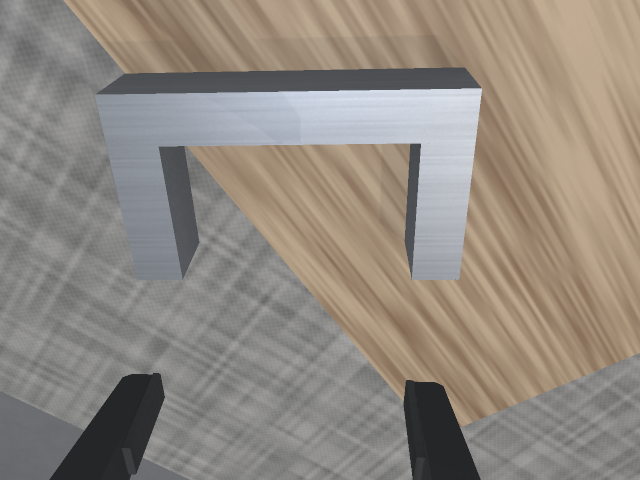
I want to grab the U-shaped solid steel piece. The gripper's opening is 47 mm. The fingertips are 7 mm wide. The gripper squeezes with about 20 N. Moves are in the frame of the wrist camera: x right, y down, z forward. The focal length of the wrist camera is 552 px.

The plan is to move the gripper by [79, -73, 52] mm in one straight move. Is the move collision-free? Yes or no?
No

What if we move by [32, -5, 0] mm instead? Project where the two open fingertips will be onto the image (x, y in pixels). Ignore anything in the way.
[324, 361] and [567, 367]
